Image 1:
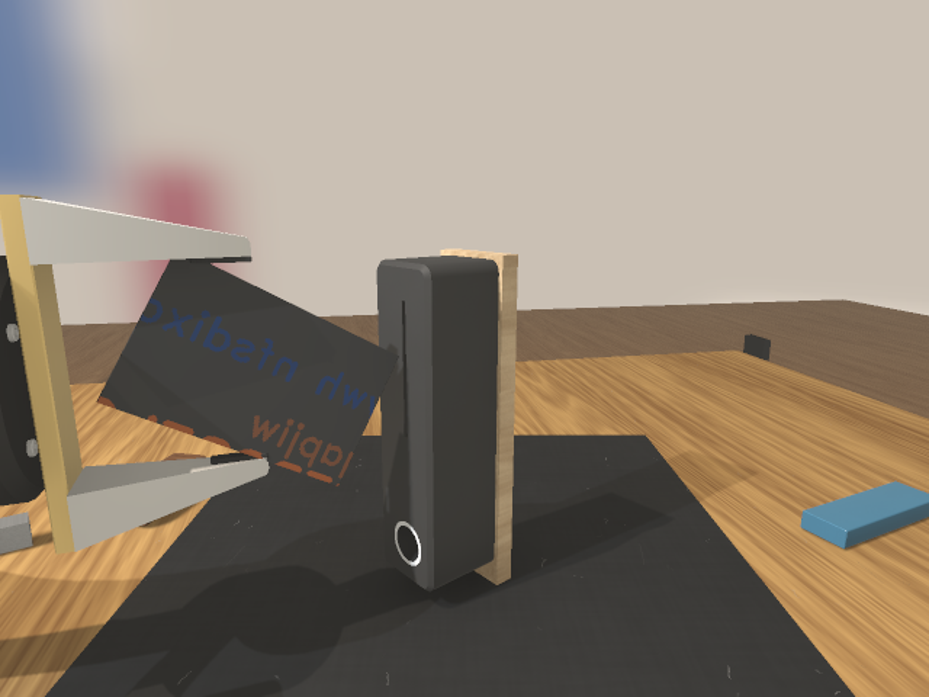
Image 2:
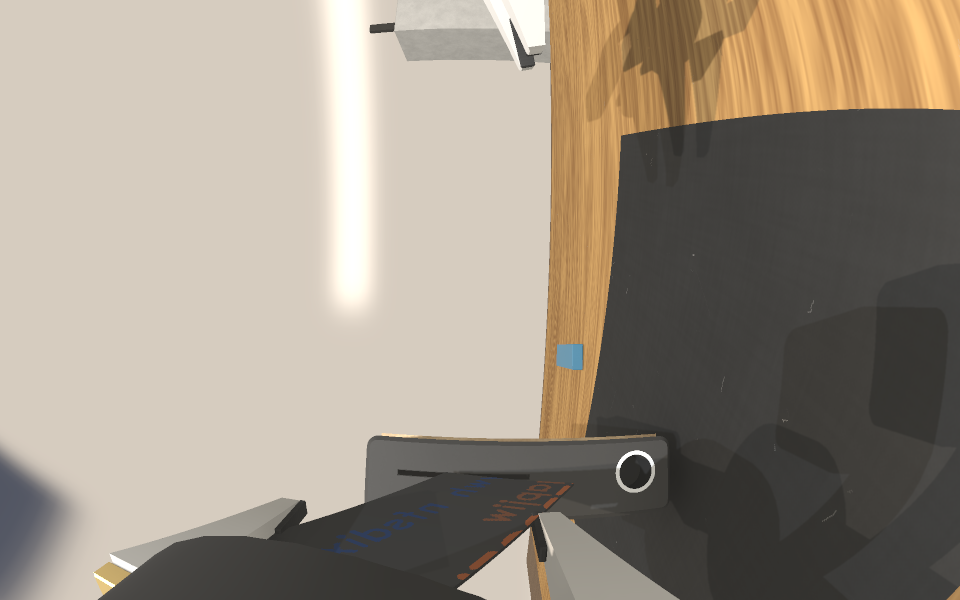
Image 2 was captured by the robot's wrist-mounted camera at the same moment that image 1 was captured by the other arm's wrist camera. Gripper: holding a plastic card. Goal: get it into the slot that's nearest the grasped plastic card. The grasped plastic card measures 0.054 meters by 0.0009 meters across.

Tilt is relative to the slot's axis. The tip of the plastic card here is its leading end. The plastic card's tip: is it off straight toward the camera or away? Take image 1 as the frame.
Toward, by 2°.
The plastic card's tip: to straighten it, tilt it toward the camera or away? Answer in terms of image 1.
Away, by 2°.
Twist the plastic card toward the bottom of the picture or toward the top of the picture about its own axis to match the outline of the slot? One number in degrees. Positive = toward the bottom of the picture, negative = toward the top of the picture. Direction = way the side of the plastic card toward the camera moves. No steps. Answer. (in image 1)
1
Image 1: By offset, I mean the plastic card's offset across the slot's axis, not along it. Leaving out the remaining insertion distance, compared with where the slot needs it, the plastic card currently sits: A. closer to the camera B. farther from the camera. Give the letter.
B
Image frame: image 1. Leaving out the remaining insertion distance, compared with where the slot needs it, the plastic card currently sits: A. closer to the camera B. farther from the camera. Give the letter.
B
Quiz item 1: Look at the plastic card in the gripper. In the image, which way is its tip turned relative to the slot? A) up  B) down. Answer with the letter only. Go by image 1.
B
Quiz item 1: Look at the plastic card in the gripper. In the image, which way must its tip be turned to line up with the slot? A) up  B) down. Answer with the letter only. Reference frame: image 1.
A
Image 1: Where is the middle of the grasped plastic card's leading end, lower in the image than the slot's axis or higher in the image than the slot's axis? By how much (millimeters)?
15.5 mm lower
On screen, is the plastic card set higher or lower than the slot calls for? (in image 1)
lower
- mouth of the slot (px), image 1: (404, 371)
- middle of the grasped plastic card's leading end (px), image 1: (368, 420)
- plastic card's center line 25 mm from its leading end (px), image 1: (310, 395)
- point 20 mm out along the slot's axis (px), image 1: (360, 379)
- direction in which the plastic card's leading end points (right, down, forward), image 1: [0.77, 0.41, 0.50]
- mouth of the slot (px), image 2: (463, 476)
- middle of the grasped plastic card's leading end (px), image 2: (505, 479)
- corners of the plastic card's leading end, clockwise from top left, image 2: (449, 472), (570, 482), (570, 484), (449, 474)
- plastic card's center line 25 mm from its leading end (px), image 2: (469, 499)
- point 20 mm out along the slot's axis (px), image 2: (461, 479)
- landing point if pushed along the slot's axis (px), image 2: (502, 476)
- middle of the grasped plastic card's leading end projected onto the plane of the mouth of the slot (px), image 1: (405, 410)
